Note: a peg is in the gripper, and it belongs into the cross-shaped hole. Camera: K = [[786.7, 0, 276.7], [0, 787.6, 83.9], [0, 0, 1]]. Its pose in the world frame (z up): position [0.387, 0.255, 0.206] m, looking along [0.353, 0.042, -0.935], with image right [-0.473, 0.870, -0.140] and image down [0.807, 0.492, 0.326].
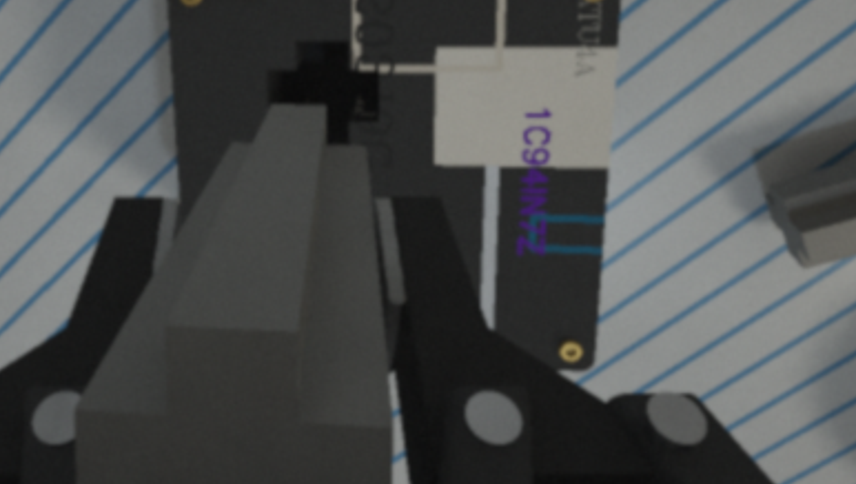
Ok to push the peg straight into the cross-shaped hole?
No. Tilt the peg's back end 5 deg to the far side, pivoting on its tip. Then push it straight in.
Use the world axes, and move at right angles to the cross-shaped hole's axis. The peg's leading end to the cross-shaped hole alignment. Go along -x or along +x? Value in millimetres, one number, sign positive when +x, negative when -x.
-0.7
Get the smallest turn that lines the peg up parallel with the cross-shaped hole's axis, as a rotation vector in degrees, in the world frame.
[1, 5, 0]
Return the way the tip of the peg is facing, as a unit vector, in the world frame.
[0.17, 0.03, -0.98]
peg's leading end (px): [298, 170]
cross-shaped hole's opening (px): [322, 95]
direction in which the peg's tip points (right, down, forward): [0.09, -0.17, 0.98]
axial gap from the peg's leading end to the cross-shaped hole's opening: 44.4 mm
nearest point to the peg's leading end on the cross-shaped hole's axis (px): [298, 165]
